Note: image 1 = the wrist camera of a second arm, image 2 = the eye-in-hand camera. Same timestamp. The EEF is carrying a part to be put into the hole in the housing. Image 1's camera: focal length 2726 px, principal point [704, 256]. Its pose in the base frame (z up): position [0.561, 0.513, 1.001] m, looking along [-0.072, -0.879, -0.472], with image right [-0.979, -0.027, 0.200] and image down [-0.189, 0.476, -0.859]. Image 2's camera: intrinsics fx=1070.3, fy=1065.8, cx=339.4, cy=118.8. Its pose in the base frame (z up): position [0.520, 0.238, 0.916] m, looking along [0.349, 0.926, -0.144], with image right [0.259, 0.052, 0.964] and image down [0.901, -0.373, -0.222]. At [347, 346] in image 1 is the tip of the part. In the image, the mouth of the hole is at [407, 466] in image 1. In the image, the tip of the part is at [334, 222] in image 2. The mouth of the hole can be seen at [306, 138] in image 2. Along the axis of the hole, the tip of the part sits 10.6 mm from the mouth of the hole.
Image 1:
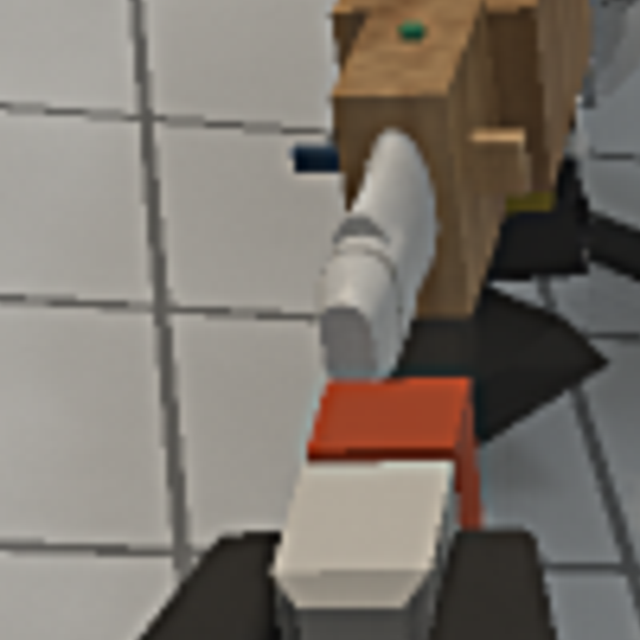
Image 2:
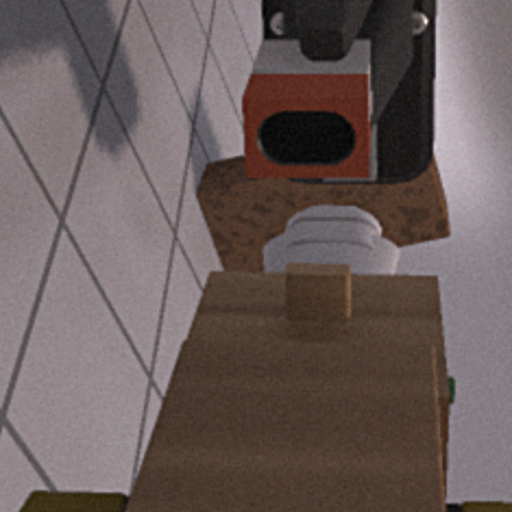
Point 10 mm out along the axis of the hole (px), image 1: [424, 391]
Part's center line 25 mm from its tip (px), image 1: [410, 187]
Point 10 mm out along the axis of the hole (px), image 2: [300, 174]
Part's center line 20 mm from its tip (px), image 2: [324, 311]
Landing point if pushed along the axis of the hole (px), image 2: [338, 181]
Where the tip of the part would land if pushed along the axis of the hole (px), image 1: [325, 425]

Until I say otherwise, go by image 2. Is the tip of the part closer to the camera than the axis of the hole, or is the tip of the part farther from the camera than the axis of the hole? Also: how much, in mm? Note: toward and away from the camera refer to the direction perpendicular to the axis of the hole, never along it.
4.8 mm farther

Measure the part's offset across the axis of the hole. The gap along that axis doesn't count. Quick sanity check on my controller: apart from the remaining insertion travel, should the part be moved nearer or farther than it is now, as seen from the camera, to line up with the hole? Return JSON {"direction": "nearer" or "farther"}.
{"direction": "nearer"}

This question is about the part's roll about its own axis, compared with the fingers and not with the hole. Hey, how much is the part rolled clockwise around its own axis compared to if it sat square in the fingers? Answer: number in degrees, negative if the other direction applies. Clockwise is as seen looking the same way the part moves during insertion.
0

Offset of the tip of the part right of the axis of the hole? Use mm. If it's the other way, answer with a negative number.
4.4

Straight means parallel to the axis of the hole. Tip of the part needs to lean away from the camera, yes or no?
No

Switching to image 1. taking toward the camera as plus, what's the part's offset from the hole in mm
+1.8 mm
